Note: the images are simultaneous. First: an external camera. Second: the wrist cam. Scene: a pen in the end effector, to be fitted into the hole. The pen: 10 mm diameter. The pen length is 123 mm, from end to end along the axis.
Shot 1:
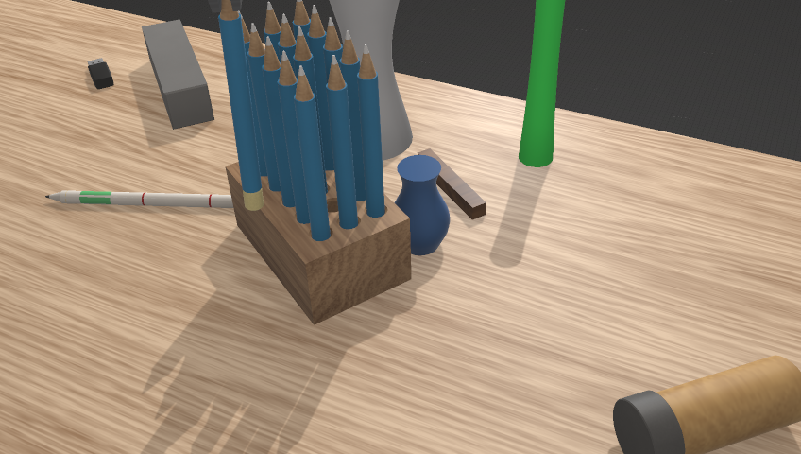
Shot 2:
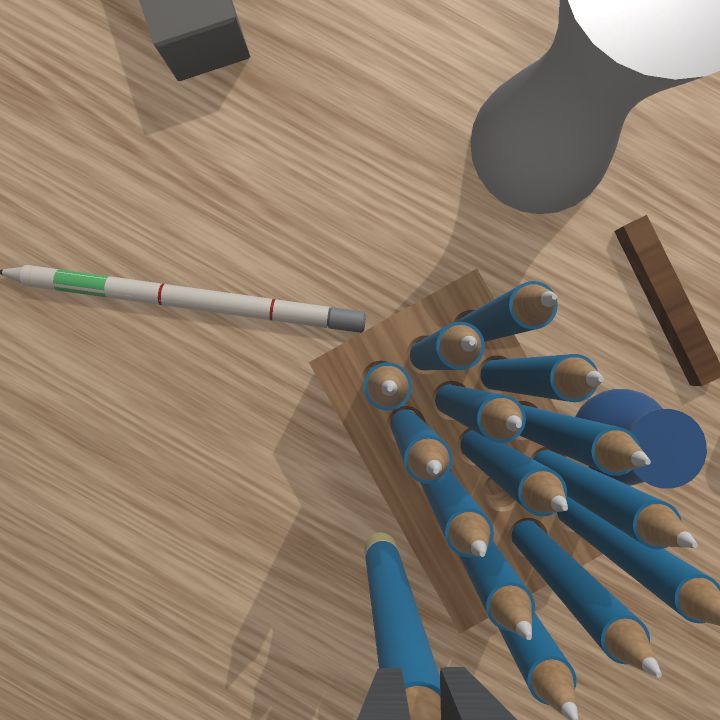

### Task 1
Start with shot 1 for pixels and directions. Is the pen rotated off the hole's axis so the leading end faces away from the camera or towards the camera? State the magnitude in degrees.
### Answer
Towards, 1°

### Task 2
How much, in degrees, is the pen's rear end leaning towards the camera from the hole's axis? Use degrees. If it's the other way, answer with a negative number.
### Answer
-1

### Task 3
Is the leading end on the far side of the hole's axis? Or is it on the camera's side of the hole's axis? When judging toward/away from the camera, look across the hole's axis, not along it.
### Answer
Camera's side

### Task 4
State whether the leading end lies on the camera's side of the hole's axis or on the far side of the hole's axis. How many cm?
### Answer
Camera's side, 0.98 cm

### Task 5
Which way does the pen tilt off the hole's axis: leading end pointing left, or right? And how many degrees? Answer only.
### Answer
Left, 2°

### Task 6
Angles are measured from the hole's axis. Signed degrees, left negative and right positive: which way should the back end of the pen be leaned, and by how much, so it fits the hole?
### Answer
-2°
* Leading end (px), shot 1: (254, 206)
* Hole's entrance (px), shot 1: (333, 204)
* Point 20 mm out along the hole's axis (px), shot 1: (330, 176)
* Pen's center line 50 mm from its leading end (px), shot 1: (243, 125)
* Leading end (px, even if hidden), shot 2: (380, 548)
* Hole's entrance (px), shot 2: (502, 491)
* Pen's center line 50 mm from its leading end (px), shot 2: (391, 598)
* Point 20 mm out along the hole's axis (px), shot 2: (515, 503)
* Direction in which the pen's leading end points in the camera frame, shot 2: [-0.02, 0.04, 1.00]
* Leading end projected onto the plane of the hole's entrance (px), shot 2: (379, 536)
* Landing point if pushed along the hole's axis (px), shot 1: (258, 226)

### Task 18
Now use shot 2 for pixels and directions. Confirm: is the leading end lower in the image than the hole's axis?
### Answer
Yes
